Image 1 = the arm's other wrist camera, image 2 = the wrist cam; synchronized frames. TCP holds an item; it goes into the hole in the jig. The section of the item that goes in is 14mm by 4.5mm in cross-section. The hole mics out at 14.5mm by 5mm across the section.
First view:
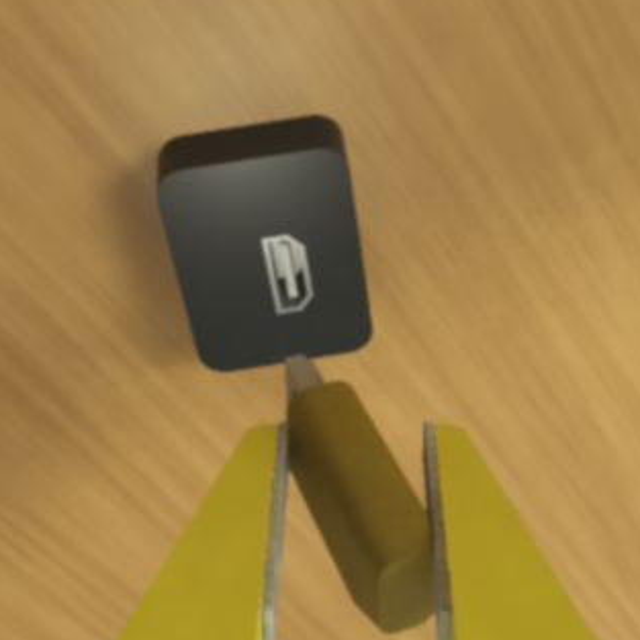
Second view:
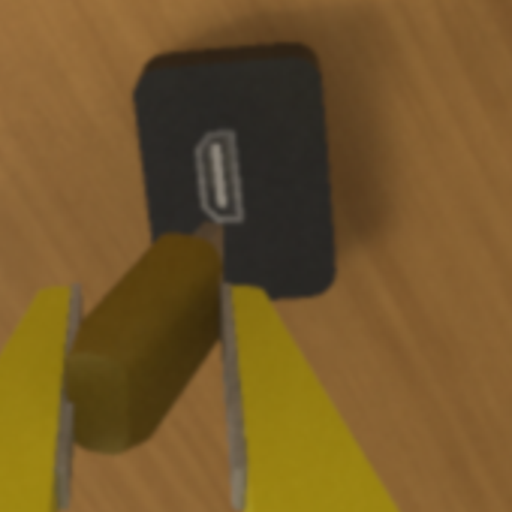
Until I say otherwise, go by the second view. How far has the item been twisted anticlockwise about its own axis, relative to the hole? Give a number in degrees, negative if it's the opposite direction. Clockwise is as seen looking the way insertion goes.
-7
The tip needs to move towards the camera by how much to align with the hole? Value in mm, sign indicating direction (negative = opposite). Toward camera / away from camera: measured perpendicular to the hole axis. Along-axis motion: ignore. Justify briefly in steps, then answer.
The second view: tip at (208, 265), hole at (218, 177)
The first view: tip at (300, 390), hole at (289, 274)
Let g be the gap along the axis, d the offset away from the second view's camera, and s the offset to the right in the second view
s ≈ 0.5 mm
In the second view it looks 12.9 mm out along the axis: 0.35 g + 0.94 d = 12.9
In the first view it looks 17.4 mm out along the axis: 0.6 g - 0.79 d - 0.13 s = 17.4
Solving: g = 31.7 mm, d = 1.9 mm
So: 1.9
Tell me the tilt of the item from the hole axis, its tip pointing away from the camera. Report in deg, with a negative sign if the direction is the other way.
-3
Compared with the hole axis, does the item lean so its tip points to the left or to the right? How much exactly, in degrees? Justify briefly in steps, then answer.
Tip at (208, 265)
30 mm back along its center line: (131, 361)
If it were straight, that would be at (193, 363)
The difference has a component of 61.8 px to the left
At about 8.02 px/mm, that's 61.8 / 8.02 = 7.7 mm
Its rear end leans asin(7.7 / 30) = 15° that way, so its tip points to the right
So: right, 15°
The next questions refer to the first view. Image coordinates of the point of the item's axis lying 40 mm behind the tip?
(404, 587)
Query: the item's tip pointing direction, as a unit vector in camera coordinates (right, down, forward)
[-0.36, -0.55, 0.75]
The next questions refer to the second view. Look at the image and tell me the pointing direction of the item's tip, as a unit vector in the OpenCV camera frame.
[0.36, -0.32, 0.87]
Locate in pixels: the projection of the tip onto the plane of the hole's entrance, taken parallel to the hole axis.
(219, 189)
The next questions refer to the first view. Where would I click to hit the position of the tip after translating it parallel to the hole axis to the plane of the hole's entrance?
(287, 264)
